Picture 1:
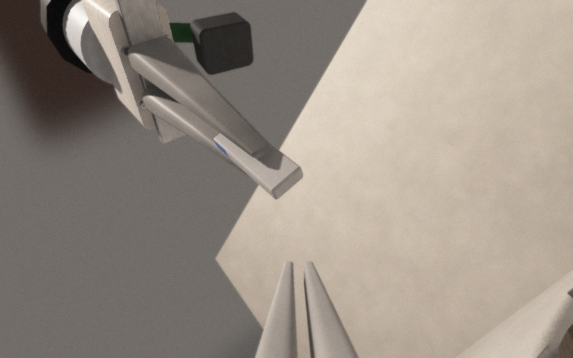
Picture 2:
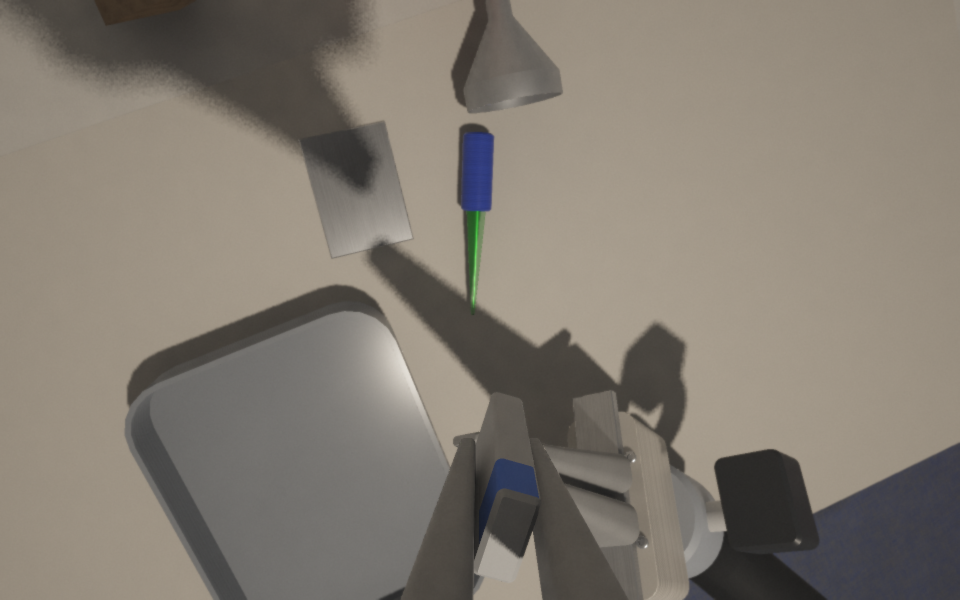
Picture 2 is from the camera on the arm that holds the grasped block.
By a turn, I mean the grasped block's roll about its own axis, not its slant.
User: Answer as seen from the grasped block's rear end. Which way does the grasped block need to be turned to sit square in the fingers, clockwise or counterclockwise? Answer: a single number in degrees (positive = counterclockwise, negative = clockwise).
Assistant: 17

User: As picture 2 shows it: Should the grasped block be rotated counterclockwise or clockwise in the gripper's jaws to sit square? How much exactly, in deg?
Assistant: 17 degrees counterclockwise

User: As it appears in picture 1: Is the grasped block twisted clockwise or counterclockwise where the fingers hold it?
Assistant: counterclockwise

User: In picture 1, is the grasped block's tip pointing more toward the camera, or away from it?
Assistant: toward
